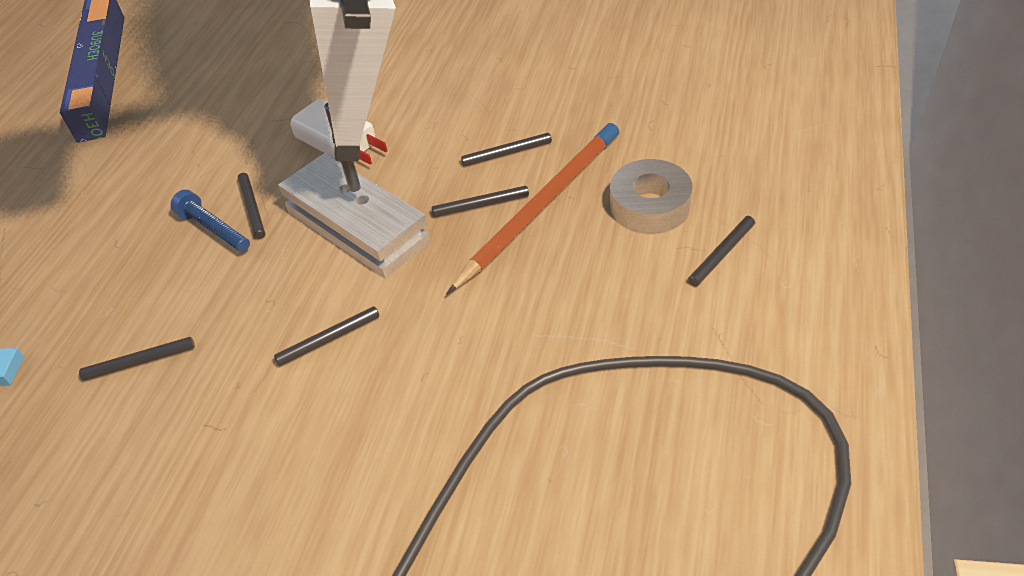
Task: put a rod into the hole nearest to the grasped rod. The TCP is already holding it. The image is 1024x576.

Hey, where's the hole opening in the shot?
(362, 199)

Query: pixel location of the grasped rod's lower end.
(355, 188)

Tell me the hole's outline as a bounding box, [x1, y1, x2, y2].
[355, 195, 369, 204]

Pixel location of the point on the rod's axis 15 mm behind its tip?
(348, 166)

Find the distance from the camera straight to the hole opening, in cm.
46.1 cm

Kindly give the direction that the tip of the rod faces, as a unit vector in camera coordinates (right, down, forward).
[0.08, 0.66, 0.75]

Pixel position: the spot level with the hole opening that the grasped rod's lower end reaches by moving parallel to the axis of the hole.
(358, 202)

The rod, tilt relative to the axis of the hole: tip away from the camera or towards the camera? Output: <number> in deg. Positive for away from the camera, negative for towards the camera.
0

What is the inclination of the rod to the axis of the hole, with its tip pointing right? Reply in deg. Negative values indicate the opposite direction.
0

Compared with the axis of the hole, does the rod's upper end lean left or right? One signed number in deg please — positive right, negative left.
0
